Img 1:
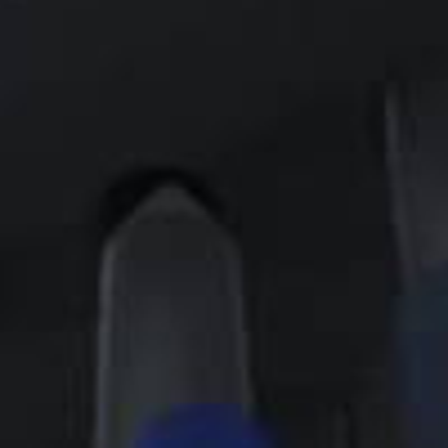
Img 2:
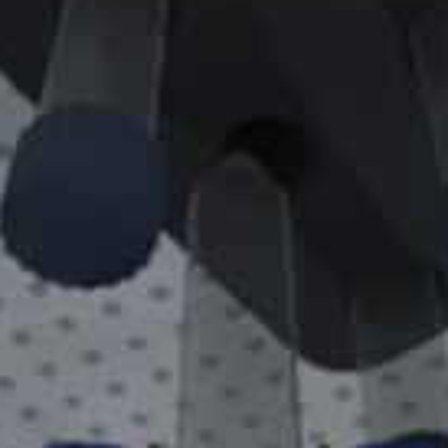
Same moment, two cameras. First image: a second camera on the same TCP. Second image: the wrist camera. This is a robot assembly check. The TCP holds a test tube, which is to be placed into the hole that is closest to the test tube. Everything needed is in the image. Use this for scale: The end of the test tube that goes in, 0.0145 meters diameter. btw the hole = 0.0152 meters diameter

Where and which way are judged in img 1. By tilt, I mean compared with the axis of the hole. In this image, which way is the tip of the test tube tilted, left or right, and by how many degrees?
Left, 4 degrees
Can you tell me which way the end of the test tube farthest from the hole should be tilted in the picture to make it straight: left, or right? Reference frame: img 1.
Left
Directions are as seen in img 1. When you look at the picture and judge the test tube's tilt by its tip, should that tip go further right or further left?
The tip should go further right.
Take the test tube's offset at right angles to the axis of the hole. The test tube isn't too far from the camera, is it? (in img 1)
No, it isn't.
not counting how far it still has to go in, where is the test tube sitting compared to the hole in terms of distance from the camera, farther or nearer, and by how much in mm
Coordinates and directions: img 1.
nearer, 4.3 mm
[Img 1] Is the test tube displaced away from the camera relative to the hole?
No
